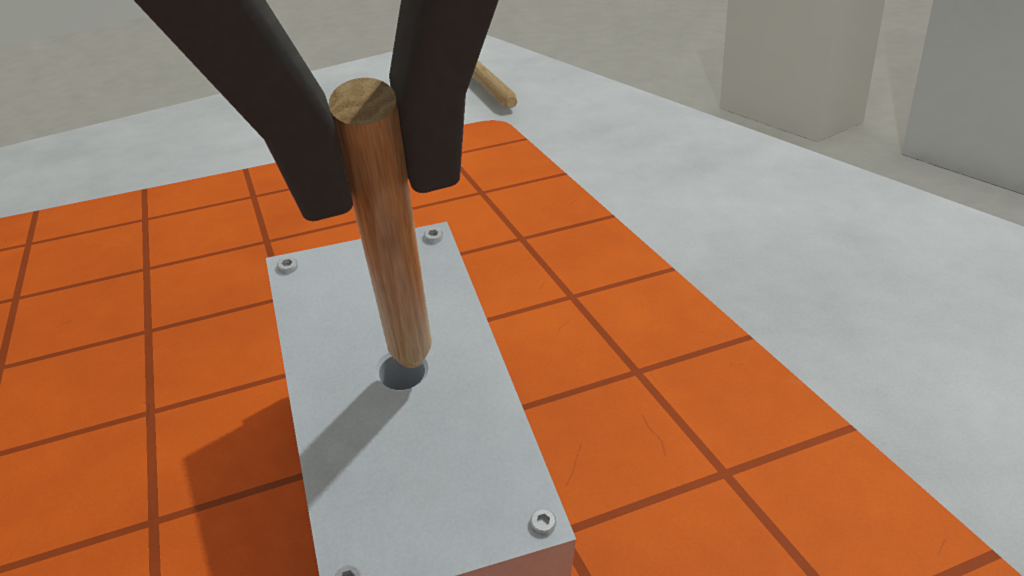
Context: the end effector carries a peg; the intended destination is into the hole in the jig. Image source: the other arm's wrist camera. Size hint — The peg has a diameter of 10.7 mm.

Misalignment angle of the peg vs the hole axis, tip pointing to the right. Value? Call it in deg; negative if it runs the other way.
2
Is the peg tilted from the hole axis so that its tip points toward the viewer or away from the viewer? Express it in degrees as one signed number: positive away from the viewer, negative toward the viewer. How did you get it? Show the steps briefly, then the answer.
Tip at (411, 355)
50 mm back along its center line: (388, 233)
If it were straight, that would be at (393, 198)
The difference has a component of 30.6 px toward the viewer
At about 3.29 px/mm, that's 30.6 / 3.29 = 9.3 mm
Its back end leans asin(9.3 / 50) = 11° that way, so its tip points away from the viewer
So: 11
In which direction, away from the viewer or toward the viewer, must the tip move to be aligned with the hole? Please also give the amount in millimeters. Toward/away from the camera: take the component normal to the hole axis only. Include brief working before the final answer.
Tip at (411, 355), hole at (401, 369)
Gap along the axis ≈ 5.5 mm
Pushed straight in, it lands at (413, 369)
Its miss has a component of 1.9 px toward the viewer
Scale that way ≈ 3.12 px/mm
Offset = 1.9 / 3.12 = 0.6 mm
So: Away, 0.6 mm
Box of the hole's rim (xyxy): [378, 351, 424, 387]
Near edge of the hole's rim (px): (403, 387)
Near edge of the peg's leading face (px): (413, 367)
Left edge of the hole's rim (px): (378, 372)
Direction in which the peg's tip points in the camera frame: [-0.01, 0.55, 0.84]
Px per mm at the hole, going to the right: 4.0
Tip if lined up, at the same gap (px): (399, 355)
